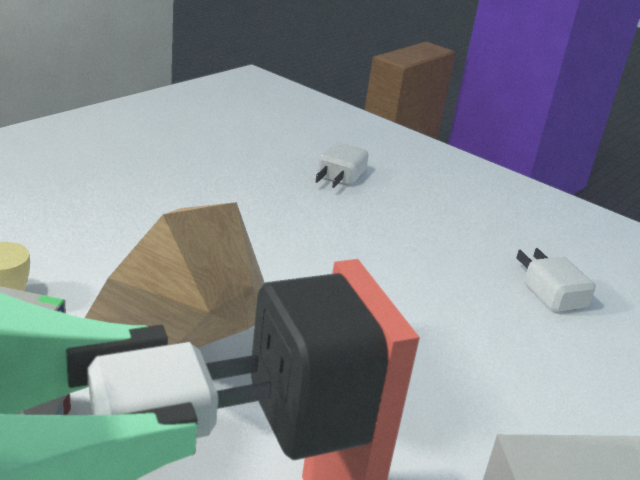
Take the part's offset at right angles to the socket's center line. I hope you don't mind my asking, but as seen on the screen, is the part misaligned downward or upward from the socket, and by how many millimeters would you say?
Downward, 6 mm
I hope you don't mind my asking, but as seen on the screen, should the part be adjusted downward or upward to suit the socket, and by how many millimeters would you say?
Upward, 6 mm
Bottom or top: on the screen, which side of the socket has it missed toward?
bottom
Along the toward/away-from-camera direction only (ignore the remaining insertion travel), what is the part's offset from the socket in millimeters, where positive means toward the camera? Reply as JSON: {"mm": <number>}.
{"mm": 7}
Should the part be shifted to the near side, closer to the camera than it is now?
No
